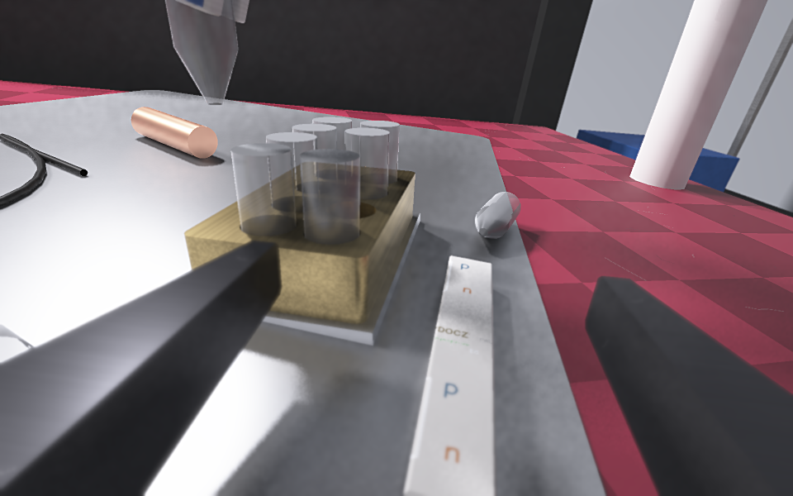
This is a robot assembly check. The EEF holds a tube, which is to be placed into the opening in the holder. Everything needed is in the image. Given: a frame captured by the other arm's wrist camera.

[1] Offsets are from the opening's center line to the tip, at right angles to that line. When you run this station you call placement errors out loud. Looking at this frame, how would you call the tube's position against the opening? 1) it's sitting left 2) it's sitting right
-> 1
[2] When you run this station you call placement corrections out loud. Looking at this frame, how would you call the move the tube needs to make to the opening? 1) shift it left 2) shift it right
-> 2
